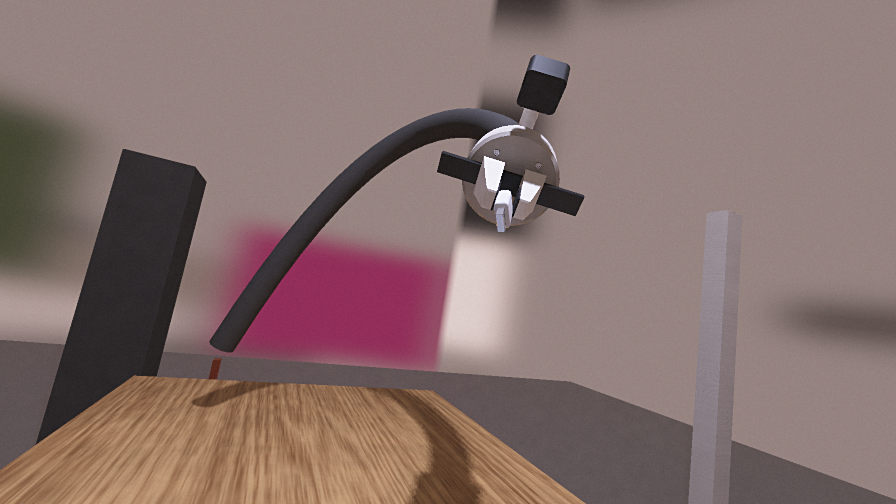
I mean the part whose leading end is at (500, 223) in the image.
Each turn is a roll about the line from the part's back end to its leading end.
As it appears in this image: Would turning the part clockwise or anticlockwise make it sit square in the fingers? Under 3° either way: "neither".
Clockwise
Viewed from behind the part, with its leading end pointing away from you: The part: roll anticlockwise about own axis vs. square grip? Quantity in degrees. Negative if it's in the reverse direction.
-24
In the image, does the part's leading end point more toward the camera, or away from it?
Toward
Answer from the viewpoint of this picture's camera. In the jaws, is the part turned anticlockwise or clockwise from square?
Anticlockwise
